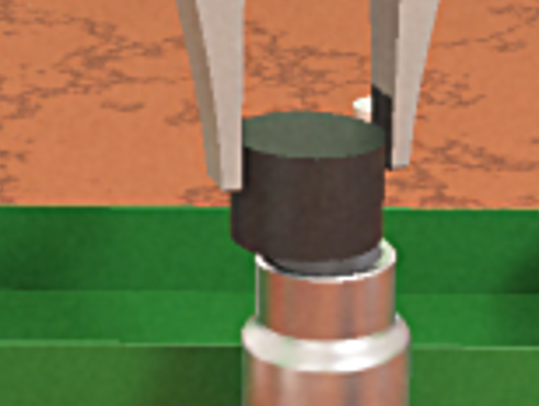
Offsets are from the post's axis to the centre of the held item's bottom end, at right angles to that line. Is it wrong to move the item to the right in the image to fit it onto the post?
No
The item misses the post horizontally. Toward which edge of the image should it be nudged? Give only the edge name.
right
